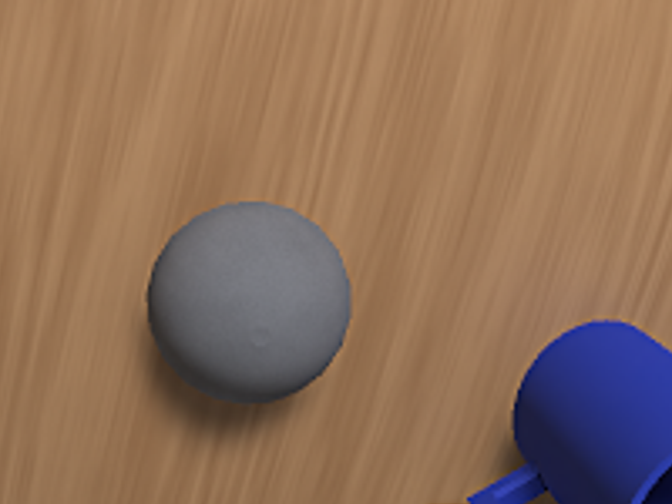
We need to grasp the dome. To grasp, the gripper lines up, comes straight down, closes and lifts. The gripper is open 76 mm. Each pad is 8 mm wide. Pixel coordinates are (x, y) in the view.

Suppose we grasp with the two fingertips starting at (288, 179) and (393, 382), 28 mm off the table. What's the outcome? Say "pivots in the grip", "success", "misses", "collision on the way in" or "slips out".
misses
